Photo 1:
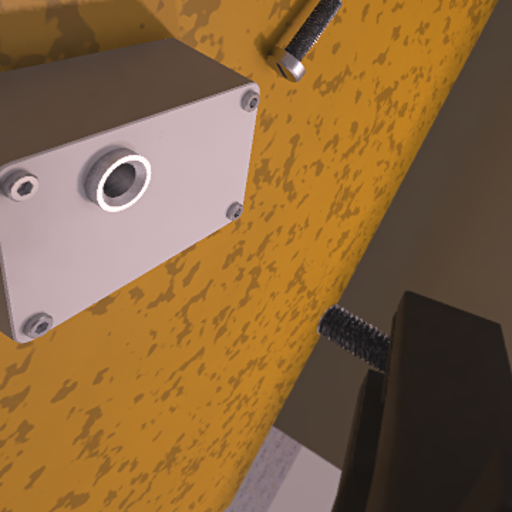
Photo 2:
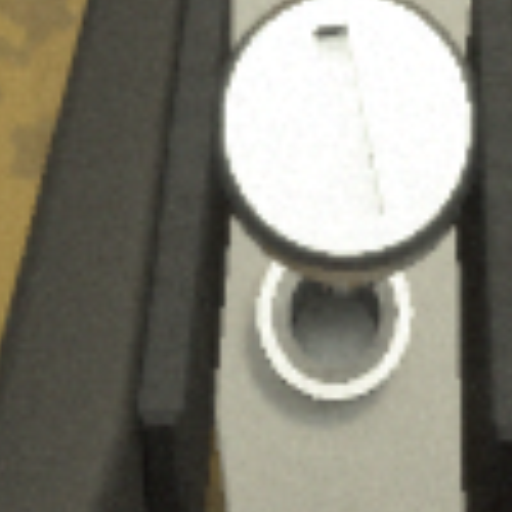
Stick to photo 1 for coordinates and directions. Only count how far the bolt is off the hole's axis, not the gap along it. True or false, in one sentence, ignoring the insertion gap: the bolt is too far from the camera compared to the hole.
False, it is not too far from the camera.

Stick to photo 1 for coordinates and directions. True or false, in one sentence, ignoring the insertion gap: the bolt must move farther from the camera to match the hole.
True, it must move farther from the camera.

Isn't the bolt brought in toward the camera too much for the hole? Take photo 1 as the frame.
Yes

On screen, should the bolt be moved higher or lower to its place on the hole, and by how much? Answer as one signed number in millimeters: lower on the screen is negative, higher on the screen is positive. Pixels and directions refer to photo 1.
+2.4 mm

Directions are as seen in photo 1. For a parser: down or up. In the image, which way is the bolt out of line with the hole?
down

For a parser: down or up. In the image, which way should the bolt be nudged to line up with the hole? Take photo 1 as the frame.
up
